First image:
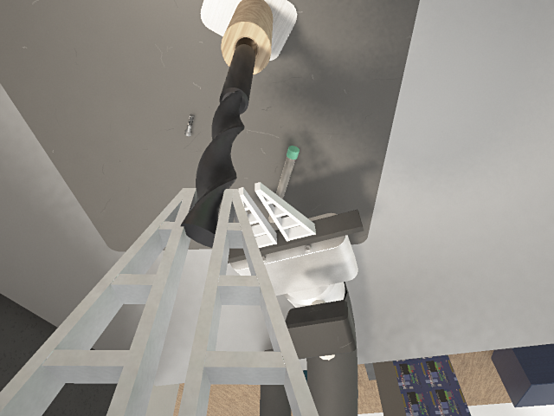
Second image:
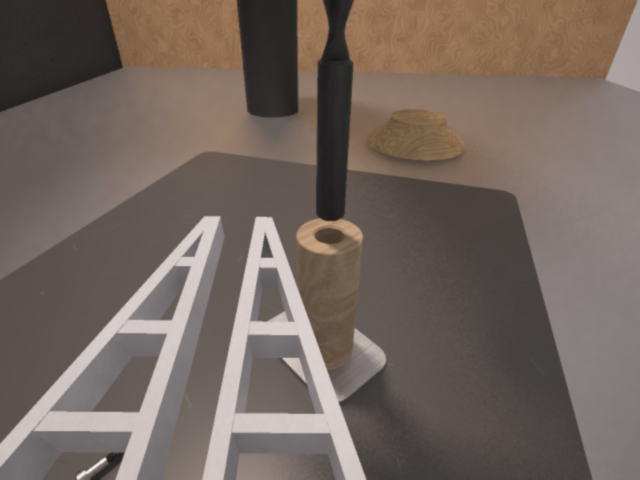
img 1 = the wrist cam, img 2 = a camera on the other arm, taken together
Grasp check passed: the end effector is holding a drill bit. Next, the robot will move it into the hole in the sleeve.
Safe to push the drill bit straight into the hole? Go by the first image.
Yes. It's lined up and straight, so push it straight in.
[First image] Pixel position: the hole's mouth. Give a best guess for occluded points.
(246, 50)
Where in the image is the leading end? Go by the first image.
(244, 55)
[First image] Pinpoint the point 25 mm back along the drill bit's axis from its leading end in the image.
(240, 73)
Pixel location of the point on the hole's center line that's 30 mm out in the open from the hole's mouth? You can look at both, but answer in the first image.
(241, 70)
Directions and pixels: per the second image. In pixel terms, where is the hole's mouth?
(329, 234)
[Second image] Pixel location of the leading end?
(330, 215)
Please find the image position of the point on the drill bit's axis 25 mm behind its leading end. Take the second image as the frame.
(332, 154)
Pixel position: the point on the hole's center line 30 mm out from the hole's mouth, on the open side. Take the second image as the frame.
(331, 164)
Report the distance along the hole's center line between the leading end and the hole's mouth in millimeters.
8.7 mm
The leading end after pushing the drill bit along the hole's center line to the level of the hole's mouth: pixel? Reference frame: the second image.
(329, 234)
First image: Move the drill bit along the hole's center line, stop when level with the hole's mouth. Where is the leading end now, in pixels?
(246, 50)
